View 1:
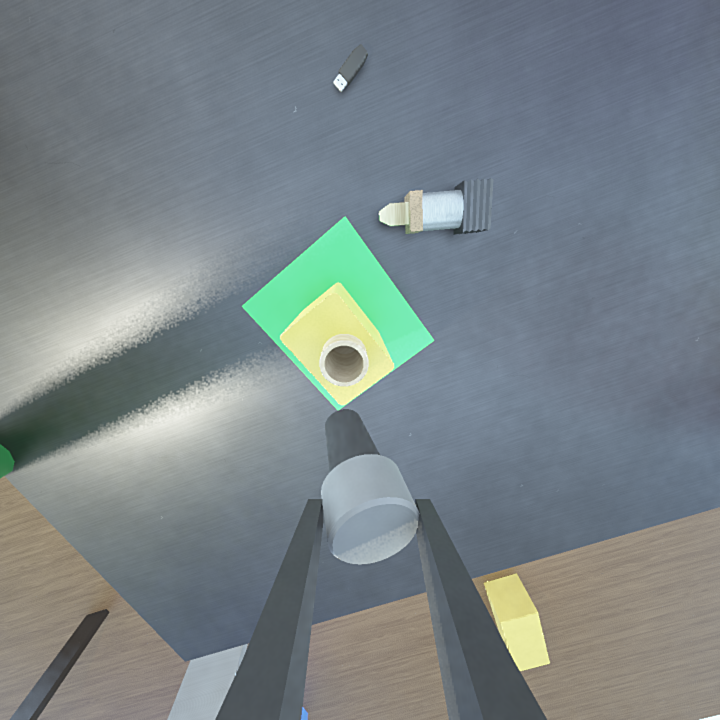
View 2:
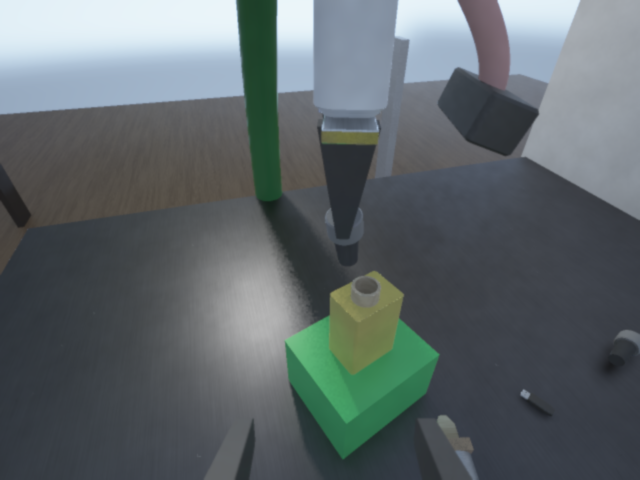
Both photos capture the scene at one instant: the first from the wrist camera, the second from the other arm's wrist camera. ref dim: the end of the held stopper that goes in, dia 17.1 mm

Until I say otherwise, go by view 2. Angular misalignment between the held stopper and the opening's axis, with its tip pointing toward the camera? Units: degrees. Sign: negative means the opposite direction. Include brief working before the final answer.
If it were straight, the held stopper would be seen about 50° from end-on
It's seen about 38° from end-on
Its back end leans 50 - 38 = 12° toward the camera, so its tip points away from the camera
Answer: -12
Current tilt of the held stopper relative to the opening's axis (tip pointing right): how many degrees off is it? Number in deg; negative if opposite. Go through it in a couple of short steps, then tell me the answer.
Tip at (348, 258)
20 mm back along its center line: (346, 240)
If it were straight, that would be at (349, 236)
The difference has a component of 2.7 px left
At about 1.46 px/mm, that's 2.7 / 1.46 = 1.8 mm
Its back end leans asin(1.8 / 20) = 5° that way, so its tip points right
Answer: +5
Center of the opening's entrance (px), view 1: (344, 364)
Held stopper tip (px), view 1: (343, 424)
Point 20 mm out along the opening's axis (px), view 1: (343, 381)
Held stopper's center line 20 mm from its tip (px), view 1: (354, 462)
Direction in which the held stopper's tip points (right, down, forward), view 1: [-0.23, -0.41, 0.88]
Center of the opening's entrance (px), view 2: (366, 285)
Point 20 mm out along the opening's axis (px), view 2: (368, 266)
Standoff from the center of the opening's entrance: 26.0 mm
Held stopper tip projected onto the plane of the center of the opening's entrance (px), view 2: (346, 284)
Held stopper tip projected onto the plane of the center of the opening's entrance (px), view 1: (343, 394)
